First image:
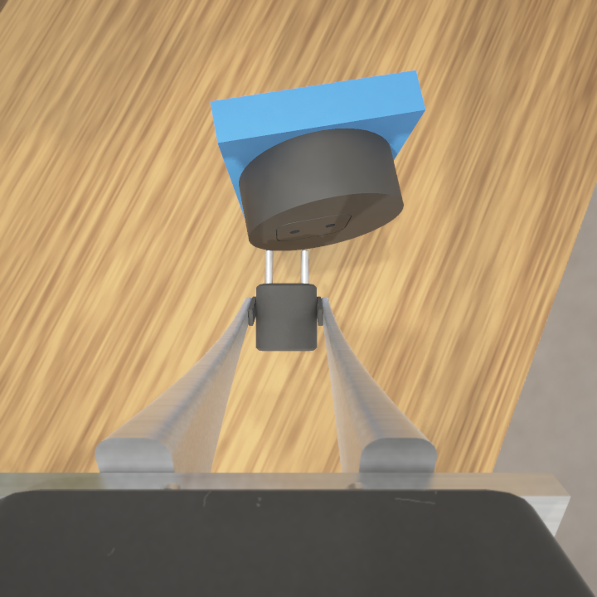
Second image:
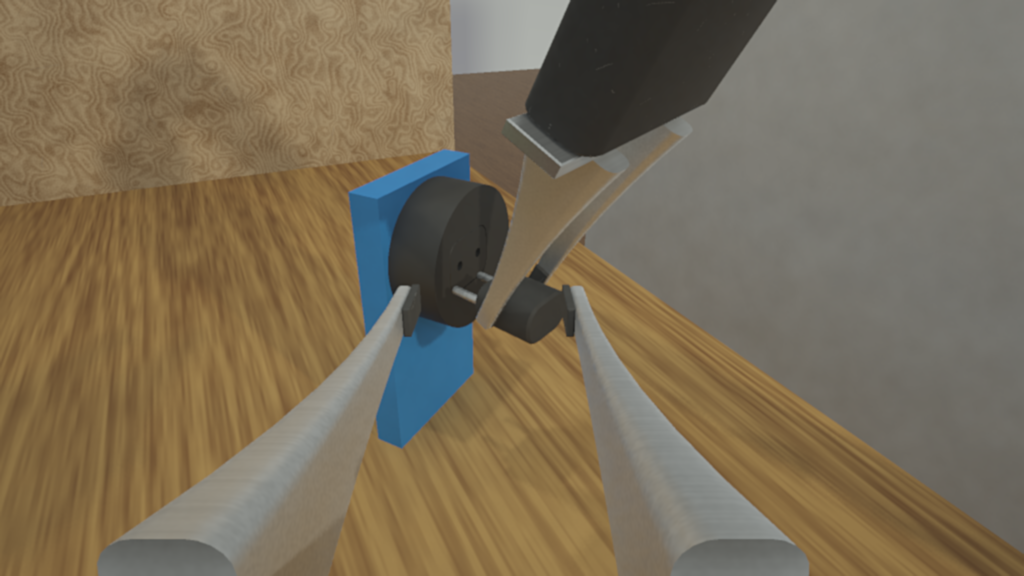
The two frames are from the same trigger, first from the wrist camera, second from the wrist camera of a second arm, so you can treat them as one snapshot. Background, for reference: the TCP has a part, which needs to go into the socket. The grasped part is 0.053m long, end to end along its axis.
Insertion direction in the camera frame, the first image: [-0.19, -0.98, 0.09]
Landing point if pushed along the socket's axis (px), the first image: [284, 236]
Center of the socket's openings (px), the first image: [312, 228]
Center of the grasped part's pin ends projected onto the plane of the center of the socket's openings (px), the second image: [454, 278]
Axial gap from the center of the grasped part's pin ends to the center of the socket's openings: 7.8 mm
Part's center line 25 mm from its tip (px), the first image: [286, 297]
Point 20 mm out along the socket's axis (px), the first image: [320, 265]

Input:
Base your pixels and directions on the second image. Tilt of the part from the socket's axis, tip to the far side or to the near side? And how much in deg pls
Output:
9 degrees to the far side

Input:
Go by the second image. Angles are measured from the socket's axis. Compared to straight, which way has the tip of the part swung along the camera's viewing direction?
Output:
Away from the camera
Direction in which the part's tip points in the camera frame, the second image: [-0.78, -0.34, 0.52]

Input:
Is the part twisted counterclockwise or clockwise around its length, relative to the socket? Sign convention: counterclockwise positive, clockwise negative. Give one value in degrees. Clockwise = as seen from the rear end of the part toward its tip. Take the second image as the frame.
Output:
2

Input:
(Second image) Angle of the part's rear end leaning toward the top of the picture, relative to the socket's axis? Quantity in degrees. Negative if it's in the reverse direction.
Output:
-7

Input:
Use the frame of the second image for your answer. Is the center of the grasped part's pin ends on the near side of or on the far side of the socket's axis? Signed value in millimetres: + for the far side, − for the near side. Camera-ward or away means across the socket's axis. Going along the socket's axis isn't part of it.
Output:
-10.3

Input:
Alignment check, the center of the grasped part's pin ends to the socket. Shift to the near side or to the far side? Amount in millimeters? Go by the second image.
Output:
10.3 mm to the far side
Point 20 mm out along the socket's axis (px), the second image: [501, 267]
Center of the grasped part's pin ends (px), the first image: [286, 250]
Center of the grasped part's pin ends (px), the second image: [466, 282]
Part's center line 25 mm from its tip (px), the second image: [503, 298]
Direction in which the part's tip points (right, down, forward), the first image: [0.00, -1.00, 0.08]
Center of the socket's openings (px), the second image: [469, 259]

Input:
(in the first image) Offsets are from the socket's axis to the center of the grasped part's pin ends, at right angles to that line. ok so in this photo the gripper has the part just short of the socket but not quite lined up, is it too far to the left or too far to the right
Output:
too far to the left

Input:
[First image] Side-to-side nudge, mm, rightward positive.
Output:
15.7 mm
